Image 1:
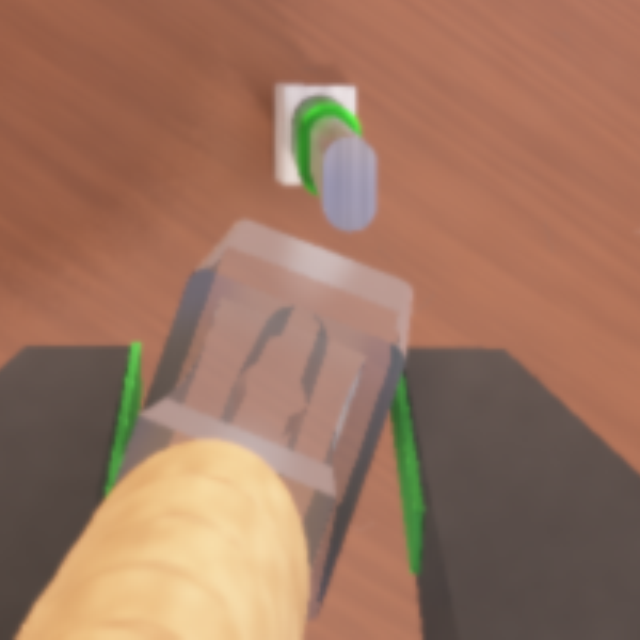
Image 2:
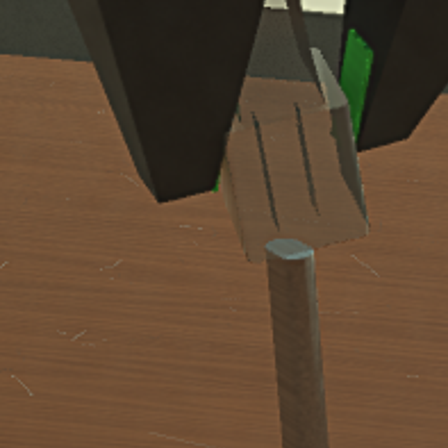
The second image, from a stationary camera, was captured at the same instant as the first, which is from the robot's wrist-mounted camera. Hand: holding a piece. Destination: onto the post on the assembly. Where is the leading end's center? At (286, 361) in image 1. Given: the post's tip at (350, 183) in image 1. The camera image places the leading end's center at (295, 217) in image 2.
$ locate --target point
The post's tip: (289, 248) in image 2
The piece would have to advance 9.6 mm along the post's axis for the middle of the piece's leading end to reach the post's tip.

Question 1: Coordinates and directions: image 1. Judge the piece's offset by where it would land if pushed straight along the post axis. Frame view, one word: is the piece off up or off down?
down

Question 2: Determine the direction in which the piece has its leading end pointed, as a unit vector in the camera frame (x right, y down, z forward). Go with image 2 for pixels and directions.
[0.18, 0.88, 0.44]

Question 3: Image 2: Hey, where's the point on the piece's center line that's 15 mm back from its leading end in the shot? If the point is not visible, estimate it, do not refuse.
(275, 109)

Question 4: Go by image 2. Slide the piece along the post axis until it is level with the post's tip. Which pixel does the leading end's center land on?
(301, 288)

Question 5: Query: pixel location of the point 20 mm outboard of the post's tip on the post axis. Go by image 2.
(277, 104)

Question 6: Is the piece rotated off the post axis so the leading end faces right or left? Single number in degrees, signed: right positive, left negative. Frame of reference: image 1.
8.1

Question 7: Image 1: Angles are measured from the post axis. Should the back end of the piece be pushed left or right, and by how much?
Right, 8.1°

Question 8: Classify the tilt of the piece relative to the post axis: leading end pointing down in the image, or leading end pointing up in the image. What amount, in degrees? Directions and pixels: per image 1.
3.5° up

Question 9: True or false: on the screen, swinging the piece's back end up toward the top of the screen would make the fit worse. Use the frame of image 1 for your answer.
False

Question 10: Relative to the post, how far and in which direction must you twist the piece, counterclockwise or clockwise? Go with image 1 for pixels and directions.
Twist it 19.2° counterclockwise.

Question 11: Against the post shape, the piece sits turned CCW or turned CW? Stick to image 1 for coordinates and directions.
CW

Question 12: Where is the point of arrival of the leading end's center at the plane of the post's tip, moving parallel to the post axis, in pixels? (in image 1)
(285, 335)

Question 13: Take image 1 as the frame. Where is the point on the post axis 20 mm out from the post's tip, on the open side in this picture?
(367, 211)

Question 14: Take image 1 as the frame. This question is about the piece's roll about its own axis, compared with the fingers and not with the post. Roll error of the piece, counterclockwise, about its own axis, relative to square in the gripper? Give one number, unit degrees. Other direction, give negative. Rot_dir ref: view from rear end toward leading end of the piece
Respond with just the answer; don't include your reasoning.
-18.9
